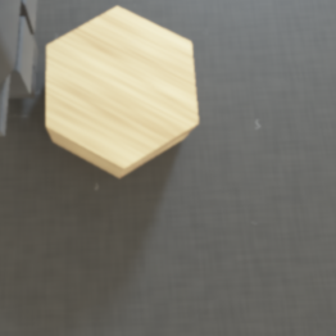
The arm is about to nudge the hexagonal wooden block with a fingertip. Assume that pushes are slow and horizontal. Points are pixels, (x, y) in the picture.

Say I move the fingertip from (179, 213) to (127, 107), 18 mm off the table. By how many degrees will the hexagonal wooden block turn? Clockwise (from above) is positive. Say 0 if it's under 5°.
0
